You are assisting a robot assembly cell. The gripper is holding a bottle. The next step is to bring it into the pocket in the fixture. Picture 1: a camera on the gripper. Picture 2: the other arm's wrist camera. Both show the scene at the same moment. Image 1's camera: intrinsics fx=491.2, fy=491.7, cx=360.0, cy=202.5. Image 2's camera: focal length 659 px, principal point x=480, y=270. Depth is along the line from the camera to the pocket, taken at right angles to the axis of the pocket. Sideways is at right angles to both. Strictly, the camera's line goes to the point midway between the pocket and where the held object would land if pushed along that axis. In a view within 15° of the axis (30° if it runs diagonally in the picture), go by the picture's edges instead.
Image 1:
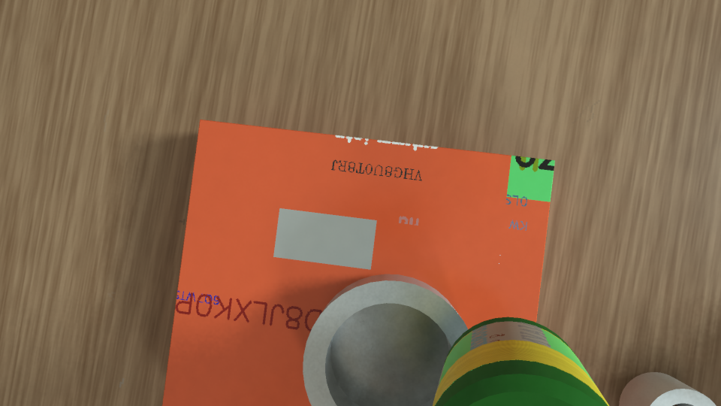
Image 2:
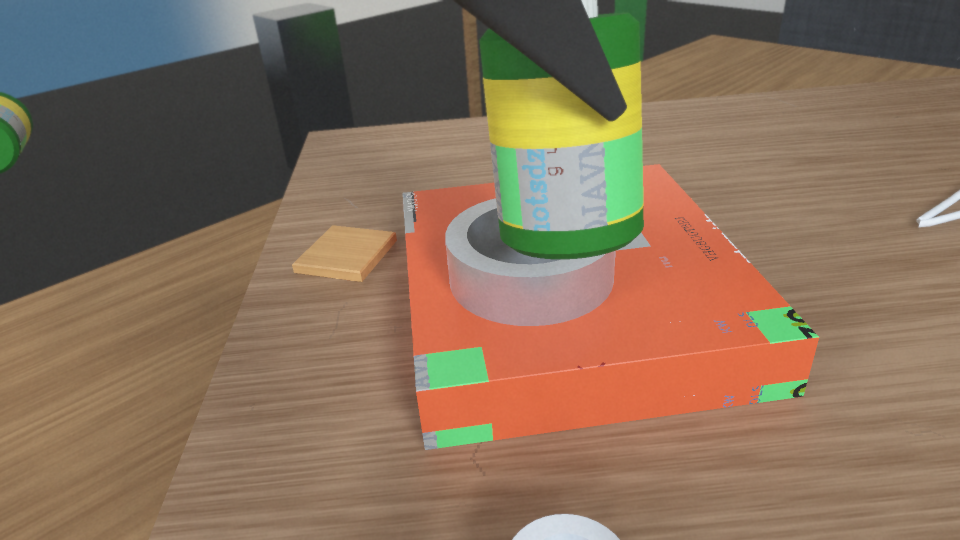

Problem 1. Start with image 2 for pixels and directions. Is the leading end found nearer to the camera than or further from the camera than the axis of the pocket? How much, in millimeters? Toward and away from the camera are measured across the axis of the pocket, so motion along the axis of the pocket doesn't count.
Nearer, 27.4 mm
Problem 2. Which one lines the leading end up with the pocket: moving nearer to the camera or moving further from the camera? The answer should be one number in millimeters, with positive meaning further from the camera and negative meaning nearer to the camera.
27.4
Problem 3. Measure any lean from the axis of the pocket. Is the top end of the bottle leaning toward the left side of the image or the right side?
Left side
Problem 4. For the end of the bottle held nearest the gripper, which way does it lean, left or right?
left
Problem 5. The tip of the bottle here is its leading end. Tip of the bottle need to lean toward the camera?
No
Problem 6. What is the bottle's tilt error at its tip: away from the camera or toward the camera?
The tip is off by 10° toward the camera.
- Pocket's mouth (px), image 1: x=389, y=368
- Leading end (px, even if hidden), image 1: x=511, y=384
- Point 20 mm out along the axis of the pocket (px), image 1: x=390, y=395
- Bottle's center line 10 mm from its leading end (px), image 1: x=513, y=399
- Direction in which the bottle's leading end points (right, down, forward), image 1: [0.24, 0.03, 0.97]
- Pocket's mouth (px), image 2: x=529, y=230
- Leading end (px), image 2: x=571, y=236
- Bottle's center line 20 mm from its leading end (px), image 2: x=565, y=152
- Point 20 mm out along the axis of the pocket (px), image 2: x=528, y=164
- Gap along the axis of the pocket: 13.5 mm
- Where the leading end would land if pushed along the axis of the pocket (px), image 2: x=570, y=284
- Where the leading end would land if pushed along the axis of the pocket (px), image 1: x=498, y=367
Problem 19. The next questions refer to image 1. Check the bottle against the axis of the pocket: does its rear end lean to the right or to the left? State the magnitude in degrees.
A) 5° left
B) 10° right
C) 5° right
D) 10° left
D
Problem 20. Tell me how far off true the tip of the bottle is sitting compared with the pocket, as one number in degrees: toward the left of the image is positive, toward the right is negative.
-10°
